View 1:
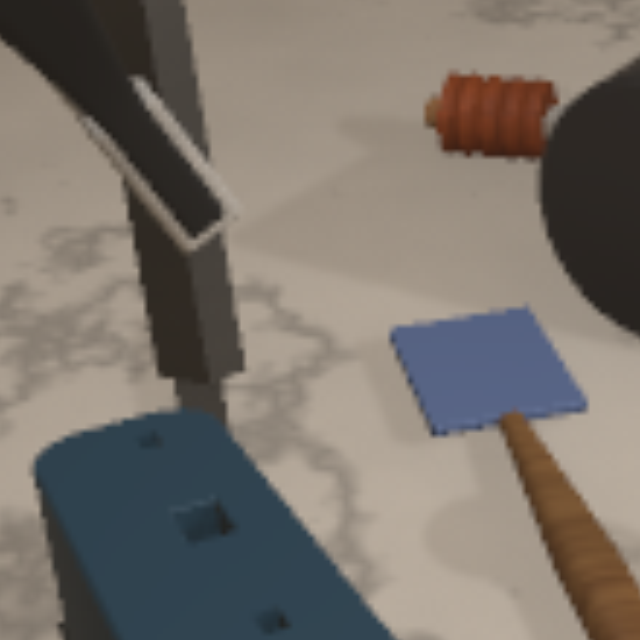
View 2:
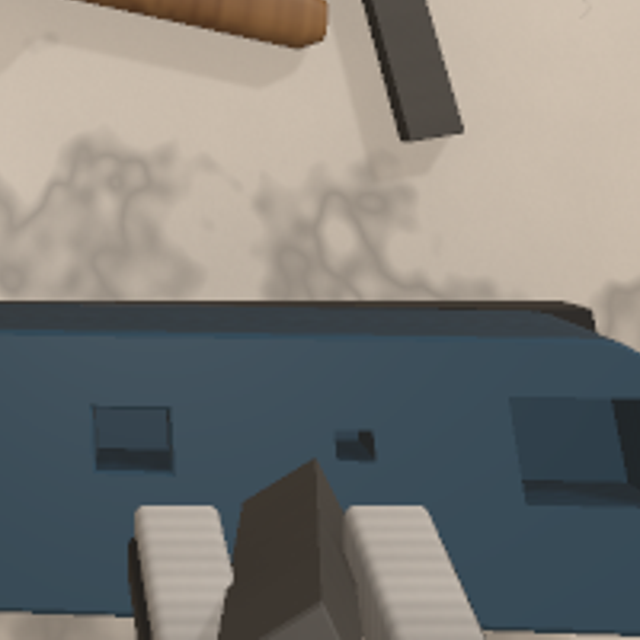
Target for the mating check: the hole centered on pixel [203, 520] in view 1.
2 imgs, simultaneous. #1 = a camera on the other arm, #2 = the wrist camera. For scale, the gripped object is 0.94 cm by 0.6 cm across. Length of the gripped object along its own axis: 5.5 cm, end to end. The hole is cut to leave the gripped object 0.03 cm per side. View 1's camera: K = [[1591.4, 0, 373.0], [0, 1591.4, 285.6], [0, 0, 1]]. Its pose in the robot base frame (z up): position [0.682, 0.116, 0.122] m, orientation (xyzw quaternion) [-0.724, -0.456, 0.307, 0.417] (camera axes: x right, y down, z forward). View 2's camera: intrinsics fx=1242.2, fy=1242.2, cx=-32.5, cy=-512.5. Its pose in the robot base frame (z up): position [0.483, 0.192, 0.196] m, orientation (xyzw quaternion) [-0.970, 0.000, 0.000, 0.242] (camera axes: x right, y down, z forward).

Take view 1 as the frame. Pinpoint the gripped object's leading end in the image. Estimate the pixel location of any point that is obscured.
(202, 374)

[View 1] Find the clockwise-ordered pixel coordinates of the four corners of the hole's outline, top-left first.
(170, 511), (214, 498), (236, 529), (190, 543)

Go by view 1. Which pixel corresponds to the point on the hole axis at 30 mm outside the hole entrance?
(169, 321)

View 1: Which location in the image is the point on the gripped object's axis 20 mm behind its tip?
(174, 214)

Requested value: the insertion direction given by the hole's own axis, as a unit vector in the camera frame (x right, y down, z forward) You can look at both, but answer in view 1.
[0.11, 0.92, 0.37]

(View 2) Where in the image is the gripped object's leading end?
(294, 510)

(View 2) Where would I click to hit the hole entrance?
(132, 440)

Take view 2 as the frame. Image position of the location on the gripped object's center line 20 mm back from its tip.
(293, 558)

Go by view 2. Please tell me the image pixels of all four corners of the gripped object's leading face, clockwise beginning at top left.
(242, 501), (315, 456), (347, 519), (273, 565)

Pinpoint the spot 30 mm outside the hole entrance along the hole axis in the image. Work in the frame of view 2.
(133, 496)

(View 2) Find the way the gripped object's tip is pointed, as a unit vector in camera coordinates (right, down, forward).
[0.23, 0.47, 0.85]

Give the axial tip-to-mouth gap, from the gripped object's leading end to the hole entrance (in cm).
2.94 cm

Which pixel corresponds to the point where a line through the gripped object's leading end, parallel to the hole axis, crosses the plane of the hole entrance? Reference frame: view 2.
(267, 452)

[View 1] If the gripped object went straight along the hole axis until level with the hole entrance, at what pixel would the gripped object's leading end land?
(235, 581)

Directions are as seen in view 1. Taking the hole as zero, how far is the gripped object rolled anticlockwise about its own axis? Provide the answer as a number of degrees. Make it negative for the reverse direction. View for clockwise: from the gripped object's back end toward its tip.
27

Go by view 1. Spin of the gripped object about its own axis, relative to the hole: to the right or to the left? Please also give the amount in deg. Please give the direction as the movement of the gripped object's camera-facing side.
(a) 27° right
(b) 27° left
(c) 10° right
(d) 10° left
a

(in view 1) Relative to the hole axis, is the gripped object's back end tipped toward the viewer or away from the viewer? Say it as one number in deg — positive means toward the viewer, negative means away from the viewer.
-7

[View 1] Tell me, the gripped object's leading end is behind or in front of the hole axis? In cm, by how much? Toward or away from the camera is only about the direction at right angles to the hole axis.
in front, 1.72 cm

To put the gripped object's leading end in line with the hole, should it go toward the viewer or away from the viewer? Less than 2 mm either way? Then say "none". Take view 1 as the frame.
away

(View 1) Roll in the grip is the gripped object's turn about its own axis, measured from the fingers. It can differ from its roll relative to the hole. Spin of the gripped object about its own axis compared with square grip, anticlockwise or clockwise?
anticlockwise

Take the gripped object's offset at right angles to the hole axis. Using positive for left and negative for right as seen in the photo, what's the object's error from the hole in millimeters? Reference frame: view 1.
-3.0 mm
